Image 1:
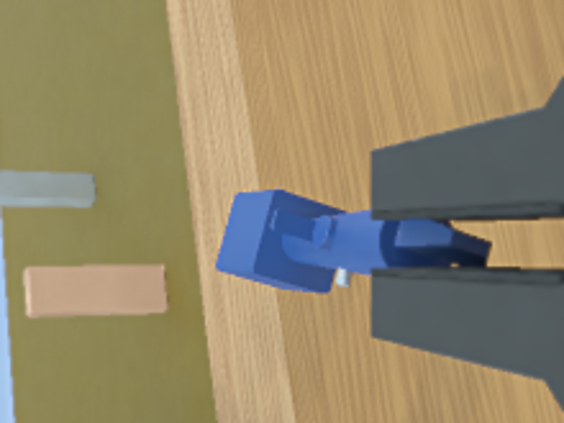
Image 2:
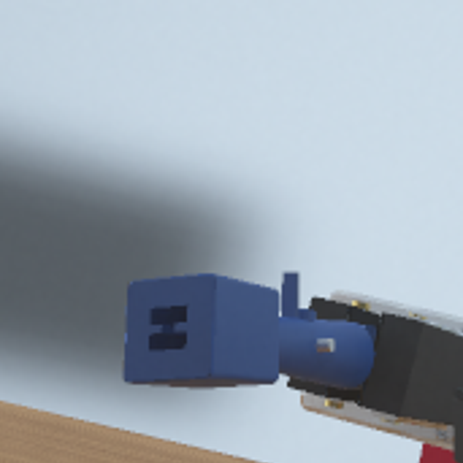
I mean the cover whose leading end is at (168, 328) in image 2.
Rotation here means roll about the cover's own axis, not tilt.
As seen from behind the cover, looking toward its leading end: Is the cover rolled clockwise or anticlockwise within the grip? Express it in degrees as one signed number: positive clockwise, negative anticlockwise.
16.0

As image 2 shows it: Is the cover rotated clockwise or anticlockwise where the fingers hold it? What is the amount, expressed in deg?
16.0 deg anticlockwise

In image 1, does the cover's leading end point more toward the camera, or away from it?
Away

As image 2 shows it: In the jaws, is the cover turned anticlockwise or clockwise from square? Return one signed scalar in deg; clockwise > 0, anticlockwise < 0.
-16.0
